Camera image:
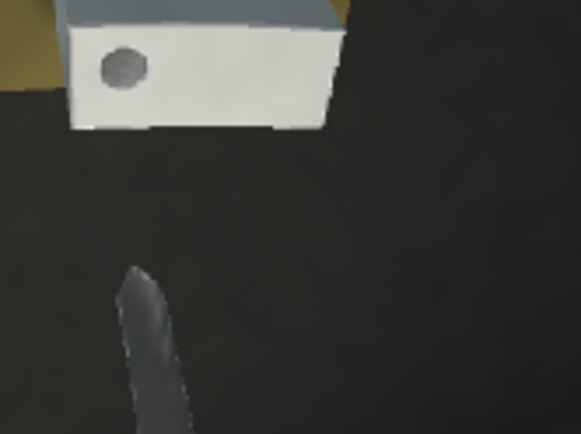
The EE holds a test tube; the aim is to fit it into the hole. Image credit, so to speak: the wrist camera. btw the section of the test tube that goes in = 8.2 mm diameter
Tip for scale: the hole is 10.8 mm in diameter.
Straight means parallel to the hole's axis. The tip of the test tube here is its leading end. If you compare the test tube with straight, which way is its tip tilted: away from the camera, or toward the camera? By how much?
Away from the camera, 8 degrees
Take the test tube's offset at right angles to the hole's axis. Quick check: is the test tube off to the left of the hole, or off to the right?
It's off to the left.
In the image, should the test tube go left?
No
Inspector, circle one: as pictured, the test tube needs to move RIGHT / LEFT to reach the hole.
Right
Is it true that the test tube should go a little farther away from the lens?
No
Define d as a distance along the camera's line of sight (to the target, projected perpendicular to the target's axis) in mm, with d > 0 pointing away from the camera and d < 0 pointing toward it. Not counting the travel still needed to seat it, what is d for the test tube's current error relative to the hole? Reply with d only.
3.8
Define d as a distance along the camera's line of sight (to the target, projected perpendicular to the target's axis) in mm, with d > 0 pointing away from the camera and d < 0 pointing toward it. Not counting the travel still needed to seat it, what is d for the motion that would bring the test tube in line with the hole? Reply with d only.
-3.8
